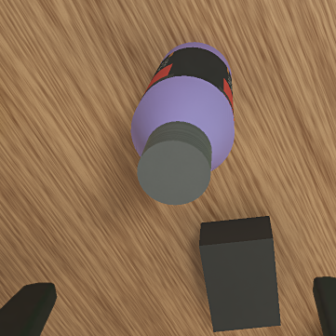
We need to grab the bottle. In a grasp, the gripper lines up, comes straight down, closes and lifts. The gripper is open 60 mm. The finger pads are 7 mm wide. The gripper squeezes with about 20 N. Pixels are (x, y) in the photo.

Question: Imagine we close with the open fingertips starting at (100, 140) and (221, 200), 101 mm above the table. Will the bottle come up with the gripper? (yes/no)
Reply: no
